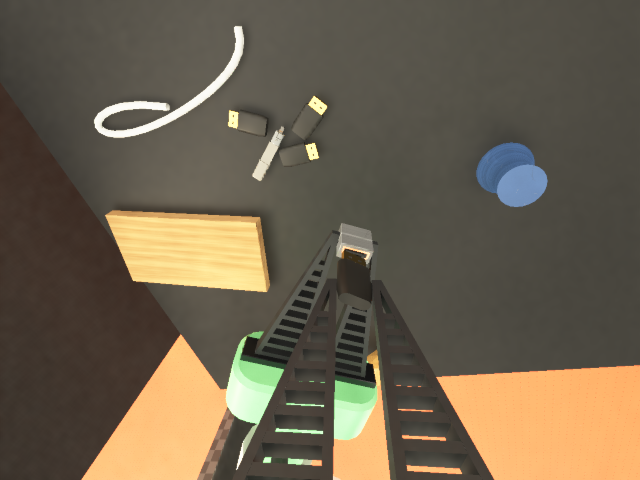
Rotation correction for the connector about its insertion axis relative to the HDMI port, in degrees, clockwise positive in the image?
-11
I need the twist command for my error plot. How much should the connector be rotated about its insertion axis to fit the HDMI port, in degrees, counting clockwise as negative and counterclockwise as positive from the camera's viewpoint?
11°
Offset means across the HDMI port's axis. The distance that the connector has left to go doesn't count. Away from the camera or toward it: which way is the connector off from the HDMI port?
toward
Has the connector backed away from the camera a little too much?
No
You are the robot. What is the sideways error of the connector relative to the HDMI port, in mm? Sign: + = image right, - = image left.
-1.3 mm
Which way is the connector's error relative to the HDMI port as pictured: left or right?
Left
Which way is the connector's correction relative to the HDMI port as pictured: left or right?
Right
